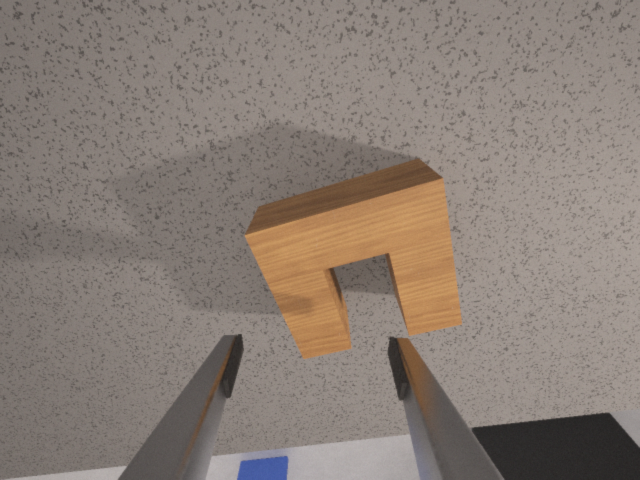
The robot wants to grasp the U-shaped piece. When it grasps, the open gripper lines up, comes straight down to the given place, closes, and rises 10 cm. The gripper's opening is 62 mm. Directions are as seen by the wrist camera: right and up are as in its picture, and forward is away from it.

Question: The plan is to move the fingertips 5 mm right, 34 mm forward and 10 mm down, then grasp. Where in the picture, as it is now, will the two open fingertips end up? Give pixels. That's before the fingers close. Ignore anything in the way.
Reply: (268, 338) and (383, 340)

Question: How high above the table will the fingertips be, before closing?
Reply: 25 mm

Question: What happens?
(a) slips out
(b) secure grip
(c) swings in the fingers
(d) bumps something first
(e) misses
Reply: b
